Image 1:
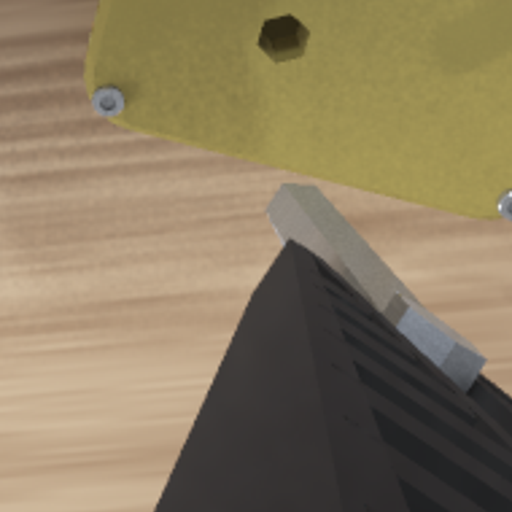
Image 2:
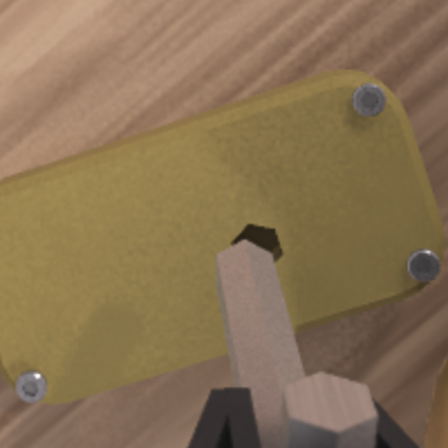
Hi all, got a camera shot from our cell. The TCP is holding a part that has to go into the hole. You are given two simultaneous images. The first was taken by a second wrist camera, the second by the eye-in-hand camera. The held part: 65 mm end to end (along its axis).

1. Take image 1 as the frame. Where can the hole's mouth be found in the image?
(283, 38)
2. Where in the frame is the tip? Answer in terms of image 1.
(296, 211)
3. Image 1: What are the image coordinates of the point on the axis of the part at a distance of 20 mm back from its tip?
(324, 248)
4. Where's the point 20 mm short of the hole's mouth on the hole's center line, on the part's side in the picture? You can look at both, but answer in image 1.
(296, 86)
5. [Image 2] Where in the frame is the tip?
(243, 265)
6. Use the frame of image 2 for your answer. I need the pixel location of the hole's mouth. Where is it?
(257, 248)
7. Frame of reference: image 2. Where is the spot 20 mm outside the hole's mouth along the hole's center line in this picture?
(258, 277)
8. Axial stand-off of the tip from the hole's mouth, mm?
43.8 mm
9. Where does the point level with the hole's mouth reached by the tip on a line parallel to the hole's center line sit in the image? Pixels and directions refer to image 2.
(242, 203)
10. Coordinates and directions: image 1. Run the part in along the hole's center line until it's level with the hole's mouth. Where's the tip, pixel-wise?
(269, 81)
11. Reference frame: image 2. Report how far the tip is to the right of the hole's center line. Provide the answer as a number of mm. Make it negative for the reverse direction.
-2.5
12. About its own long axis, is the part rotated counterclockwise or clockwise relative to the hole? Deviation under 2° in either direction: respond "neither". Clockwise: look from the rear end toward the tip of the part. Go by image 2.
Clockwise
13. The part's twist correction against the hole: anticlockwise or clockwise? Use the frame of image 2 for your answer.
The twist correction is anticlockwise.
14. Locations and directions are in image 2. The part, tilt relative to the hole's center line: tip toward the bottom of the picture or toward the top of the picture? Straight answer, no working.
Up
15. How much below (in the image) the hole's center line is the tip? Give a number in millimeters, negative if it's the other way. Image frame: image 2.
-7.8
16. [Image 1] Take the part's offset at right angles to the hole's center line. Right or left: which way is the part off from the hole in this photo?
It's off to the left.
